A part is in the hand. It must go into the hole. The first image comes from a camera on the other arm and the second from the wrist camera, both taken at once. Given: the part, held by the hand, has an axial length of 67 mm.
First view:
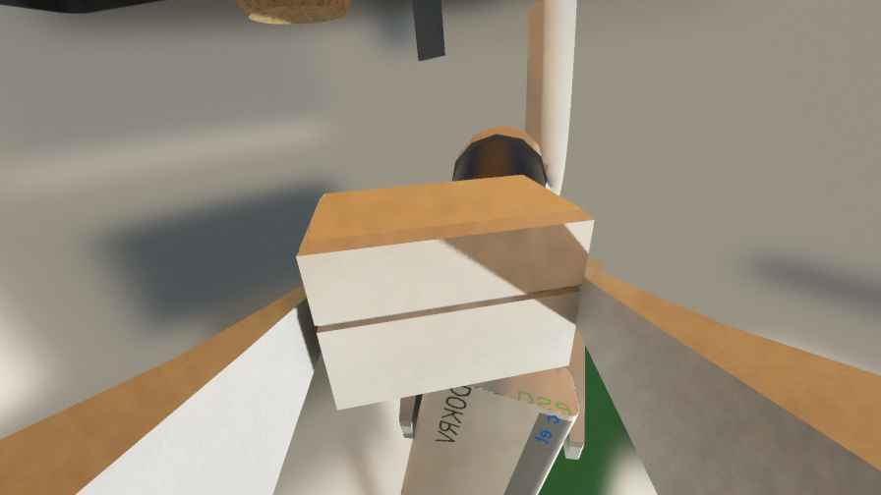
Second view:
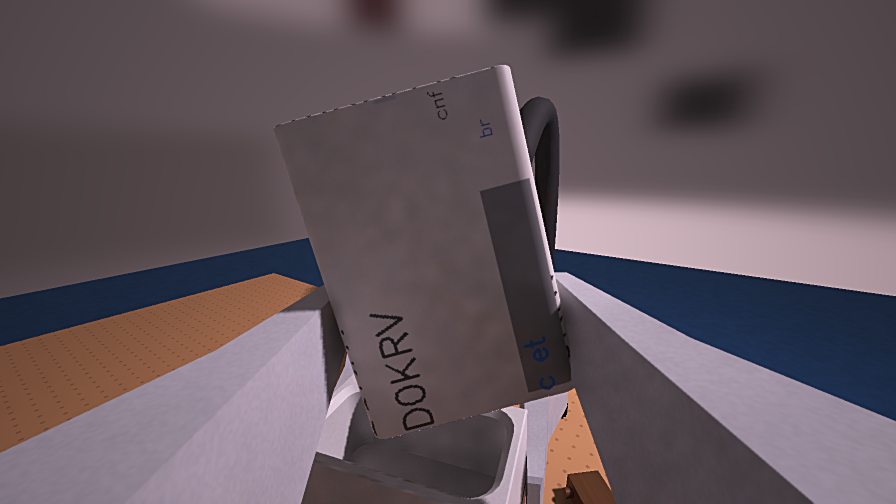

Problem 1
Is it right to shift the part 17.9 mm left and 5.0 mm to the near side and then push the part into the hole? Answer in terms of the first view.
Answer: No. Swing the part's tail end 13 degrees right and 4 degrees to the far side, pivoting on its leading end. Twist it 23 degrees clockwise, as seen from its tail end. Then make that move, and push it straight in.

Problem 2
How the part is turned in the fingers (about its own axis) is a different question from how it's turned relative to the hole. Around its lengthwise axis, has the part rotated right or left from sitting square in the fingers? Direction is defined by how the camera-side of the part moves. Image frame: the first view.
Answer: Left
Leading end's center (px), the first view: (503, 369)
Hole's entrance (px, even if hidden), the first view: (445, 341)
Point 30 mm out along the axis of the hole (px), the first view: (448, 409)
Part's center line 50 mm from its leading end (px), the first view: (469, 466)
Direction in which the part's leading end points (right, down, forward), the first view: [0.18, -0.90, -0.41]
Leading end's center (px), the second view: (471, 388)
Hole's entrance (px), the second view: (407, 427)
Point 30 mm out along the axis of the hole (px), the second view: (399, 326)
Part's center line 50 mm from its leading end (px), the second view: (417, 187)
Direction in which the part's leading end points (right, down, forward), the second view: [0.25, 0.95, 0.16]
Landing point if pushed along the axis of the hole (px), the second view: (473, 442)
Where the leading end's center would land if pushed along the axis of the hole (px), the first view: (505, 332)

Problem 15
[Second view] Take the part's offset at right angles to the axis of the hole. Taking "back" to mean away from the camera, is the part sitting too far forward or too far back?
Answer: too far forward

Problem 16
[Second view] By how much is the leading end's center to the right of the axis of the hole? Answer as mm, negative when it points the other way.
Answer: 17.1

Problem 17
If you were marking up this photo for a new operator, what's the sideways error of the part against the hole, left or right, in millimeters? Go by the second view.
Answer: Right, 17.1 mm
